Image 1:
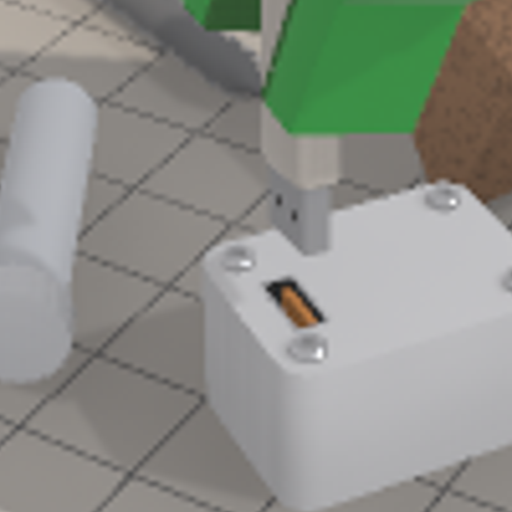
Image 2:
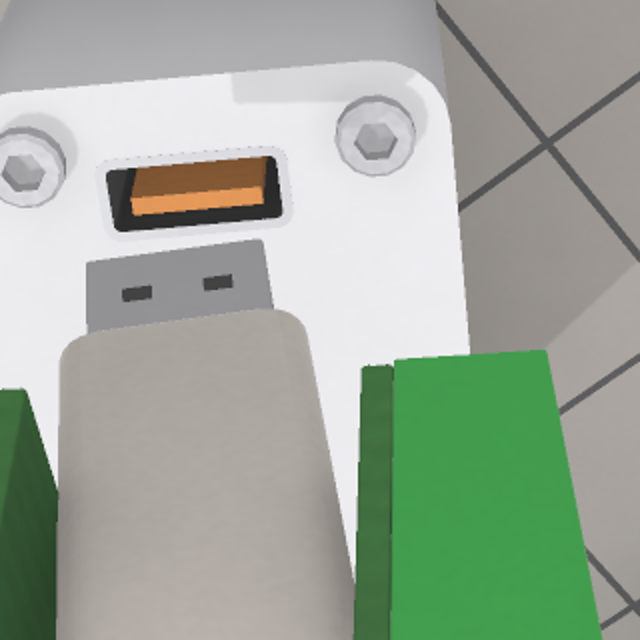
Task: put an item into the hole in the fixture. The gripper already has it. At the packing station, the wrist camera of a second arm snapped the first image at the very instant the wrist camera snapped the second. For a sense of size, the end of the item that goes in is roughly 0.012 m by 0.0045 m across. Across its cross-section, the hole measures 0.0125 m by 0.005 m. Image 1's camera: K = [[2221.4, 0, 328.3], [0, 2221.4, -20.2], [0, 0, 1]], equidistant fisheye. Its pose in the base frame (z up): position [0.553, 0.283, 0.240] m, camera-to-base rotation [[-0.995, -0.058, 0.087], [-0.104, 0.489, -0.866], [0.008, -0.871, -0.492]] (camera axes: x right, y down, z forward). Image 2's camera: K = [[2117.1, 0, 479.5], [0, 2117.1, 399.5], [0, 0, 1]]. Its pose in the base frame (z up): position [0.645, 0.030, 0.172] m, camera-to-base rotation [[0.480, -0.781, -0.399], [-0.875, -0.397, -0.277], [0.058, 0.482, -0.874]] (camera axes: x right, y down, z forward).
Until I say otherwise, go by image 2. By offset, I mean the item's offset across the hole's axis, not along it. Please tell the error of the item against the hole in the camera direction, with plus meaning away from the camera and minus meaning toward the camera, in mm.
+0.7 mm
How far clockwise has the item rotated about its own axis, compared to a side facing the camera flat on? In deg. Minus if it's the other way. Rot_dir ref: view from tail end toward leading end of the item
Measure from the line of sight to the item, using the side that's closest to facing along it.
-4
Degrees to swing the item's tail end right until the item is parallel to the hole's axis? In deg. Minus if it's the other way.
-6
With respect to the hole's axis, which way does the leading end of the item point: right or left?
left
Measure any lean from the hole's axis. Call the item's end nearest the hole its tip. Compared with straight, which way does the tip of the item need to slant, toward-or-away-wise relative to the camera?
Away from the camera
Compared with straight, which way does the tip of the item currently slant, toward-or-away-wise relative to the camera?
Toward the camera
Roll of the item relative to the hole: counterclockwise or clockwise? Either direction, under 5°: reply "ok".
ok
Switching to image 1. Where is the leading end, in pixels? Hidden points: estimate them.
[299, 237]
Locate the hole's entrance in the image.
[294, 303]
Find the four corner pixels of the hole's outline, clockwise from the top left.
[262, 285], [291, 277], [327, 320], [298, 329]
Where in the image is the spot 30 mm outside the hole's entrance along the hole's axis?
[294, 142]
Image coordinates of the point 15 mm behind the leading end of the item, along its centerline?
[300, 149]
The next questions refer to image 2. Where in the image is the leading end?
[178, 277]
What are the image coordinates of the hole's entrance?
[194, 194]
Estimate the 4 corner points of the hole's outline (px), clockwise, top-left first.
[104, 170], [275, 154], [283, 217], [115, 232]
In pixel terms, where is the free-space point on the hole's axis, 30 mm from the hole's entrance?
[165, 389]
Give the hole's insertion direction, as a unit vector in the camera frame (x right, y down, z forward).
[-0.06, -0.48, 0.87]
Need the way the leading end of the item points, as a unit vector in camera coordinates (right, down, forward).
[-0.16, -0.52, 0.84]
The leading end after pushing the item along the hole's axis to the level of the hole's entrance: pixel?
[190, 202]
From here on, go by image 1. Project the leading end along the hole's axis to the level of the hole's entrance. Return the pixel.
[299, 303]
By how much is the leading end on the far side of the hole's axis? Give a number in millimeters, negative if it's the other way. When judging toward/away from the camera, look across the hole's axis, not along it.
-0.1
